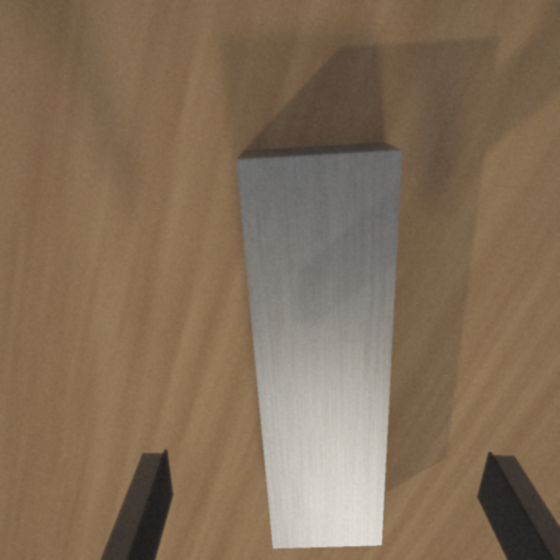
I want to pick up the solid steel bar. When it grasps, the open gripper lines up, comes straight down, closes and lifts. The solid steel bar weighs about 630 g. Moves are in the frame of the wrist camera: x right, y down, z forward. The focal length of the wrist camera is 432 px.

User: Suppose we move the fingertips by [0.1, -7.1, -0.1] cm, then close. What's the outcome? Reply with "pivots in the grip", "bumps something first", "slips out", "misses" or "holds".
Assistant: pivots in the grip

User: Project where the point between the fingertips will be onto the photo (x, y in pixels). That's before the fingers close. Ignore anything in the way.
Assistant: [331, 164]

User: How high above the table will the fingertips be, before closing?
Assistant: 1.4 cm

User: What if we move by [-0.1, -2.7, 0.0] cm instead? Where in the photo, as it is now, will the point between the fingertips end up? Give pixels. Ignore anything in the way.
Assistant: [320, 356]

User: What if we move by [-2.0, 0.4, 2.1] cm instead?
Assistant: [245, 454]

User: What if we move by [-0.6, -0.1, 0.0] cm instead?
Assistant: [301, 470]

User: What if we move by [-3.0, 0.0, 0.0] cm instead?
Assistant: [195, 473]

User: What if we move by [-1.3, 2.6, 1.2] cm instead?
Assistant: [269, 553]

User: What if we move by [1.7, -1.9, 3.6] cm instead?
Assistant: [368, 361]
